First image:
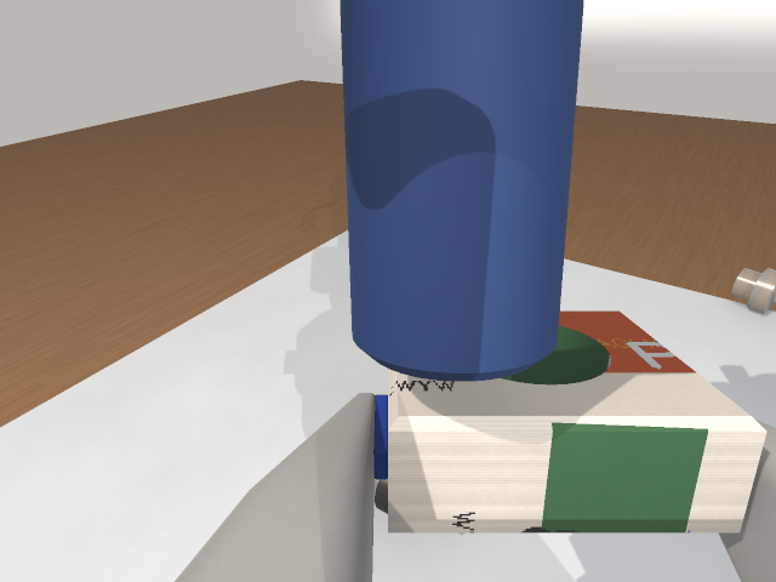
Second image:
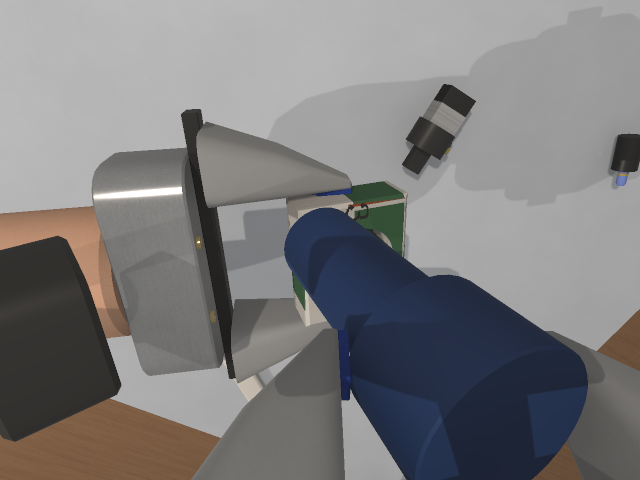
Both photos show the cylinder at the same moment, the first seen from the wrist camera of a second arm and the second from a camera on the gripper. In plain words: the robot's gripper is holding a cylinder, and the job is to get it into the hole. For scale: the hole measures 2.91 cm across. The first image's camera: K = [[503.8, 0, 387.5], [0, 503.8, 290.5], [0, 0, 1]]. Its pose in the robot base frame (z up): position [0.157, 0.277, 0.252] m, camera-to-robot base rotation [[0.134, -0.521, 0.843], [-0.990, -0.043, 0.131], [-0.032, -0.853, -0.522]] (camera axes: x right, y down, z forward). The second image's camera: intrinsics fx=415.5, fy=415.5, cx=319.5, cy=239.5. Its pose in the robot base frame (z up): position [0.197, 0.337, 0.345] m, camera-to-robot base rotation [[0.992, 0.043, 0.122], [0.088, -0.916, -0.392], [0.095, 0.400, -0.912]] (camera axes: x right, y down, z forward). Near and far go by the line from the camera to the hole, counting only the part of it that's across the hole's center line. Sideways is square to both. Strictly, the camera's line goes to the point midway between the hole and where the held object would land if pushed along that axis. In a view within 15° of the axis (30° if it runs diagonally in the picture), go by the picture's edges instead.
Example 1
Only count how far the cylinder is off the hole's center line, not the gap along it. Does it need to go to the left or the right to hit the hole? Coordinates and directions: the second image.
right
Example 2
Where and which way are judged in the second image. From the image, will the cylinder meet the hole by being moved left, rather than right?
No
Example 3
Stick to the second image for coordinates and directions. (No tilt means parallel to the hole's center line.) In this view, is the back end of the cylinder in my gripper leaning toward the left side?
No
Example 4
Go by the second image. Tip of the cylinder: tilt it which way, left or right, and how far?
3° to the right
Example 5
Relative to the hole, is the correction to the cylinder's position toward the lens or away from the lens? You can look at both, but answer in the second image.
Away from the lens
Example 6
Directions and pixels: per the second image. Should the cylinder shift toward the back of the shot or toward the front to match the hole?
Toward the back
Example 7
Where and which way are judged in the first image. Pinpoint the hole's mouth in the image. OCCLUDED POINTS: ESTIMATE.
(527, 347)
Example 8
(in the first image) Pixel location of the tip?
(452, 344)
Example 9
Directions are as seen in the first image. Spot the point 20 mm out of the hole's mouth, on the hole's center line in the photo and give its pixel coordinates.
(537, 242)
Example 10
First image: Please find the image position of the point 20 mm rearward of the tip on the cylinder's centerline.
(454, 202)
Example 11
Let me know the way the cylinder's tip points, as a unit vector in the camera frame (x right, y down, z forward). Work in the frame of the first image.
[0.02, 0.96, 0.26]
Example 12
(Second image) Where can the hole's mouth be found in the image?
(361, 261)
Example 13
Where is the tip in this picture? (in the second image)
(319, 242)
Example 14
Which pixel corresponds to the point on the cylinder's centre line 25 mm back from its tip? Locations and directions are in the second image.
(349, 273)
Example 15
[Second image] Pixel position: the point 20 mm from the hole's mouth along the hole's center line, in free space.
(383, 284)
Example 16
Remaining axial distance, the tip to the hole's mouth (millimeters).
9.8 mm
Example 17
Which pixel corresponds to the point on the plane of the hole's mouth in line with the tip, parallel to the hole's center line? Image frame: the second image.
(311, 232)
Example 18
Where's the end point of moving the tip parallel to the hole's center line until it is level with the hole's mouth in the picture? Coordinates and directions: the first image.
(449, 405)
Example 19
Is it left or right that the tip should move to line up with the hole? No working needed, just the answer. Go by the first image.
right
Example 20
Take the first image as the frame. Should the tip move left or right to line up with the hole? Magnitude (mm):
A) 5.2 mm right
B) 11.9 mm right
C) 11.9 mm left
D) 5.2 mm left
B
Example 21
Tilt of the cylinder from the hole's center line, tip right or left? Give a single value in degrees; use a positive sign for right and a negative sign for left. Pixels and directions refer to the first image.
1
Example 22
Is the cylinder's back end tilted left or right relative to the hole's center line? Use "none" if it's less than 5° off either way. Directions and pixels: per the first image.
none
